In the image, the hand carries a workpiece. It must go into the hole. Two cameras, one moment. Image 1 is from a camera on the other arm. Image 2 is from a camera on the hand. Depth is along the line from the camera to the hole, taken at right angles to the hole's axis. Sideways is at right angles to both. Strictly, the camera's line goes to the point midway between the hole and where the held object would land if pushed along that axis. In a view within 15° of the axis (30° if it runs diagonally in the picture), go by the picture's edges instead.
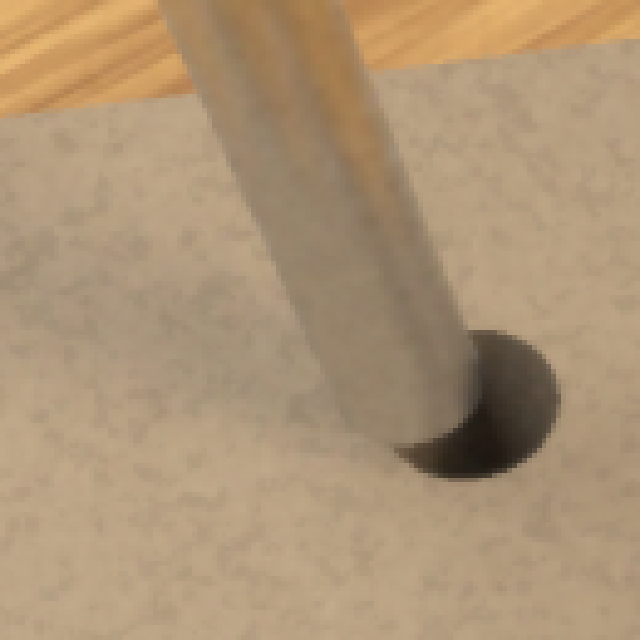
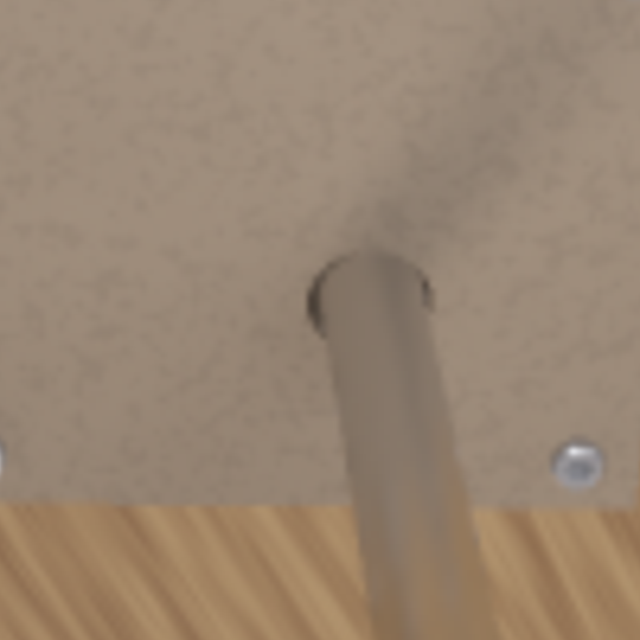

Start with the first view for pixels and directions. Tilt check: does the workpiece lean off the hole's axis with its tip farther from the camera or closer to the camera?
Closer
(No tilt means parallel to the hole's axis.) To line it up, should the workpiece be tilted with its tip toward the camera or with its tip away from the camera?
Tilt it 5° with its tip away from the camera.
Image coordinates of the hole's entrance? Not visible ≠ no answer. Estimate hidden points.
(469, 403)
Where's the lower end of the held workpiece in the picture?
(413, 396)
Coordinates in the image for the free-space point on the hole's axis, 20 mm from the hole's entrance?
(375, 173)
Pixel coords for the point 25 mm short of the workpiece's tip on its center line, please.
(275, 62)
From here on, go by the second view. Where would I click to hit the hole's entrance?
(369, 303)
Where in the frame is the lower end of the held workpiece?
(370, 287)
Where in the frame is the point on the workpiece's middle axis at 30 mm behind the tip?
(419, 550)
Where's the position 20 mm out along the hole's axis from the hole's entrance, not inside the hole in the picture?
(375, 470)
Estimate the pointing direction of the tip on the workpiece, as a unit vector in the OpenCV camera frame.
[-0.15, -0.49, 0.86]
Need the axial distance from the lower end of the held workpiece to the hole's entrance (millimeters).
1.6 mm
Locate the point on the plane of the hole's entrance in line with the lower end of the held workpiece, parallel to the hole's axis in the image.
(369, 275)
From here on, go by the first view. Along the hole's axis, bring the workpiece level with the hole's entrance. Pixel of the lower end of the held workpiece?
(420, 412)
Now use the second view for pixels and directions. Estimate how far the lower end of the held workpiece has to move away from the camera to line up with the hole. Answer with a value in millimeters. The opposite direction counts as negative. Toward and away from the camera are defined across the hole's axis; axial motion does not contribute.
2.7
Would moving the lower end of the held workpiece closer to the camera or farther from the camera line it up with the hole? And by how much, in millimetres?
Farther, 2.7 mm
